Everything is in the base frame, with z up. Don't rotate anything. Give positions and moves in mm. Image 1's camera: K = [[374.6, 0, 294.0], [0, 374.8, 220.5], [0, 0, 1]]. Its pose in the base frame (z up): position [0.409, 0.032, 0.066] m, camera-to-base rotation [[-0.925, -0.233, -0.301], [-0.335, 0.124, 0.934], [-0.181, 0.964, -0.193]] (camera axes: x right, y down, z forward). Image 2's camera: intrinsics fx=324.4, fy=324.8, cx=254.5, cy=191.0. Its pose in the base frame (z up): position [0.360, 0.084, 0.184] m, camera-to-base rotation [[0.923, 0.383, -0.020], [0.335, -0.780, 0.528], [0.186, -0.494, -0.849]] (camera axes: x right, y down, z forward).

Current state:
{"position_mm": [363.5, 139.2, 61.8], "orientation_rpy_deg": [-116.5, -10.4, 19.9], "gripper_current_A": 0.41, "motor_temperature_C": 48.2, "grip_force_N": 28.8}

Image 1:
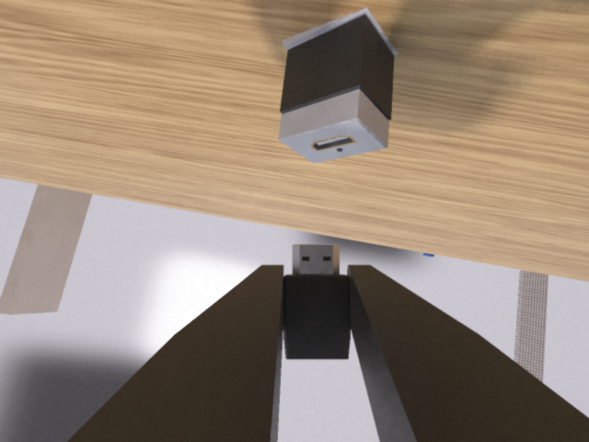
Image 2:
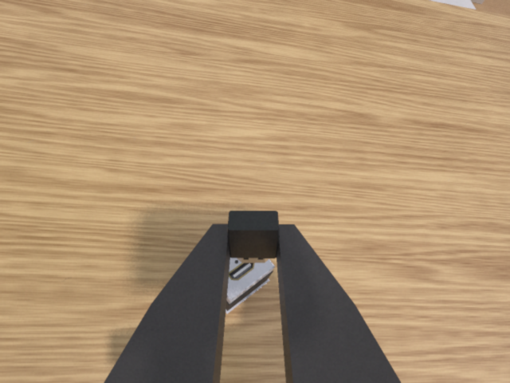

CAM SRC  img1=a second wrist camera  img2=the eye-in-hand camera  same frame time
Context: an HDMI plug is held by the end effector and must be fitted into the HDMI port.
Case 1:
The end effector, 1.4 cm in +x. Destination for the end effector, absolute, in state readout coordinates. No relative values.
[377.5, 139.2, 61.8]
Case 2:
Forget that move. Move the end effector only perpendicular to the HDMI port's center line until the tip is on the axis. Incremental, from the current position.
[-3.1, 2.1, 0.0]
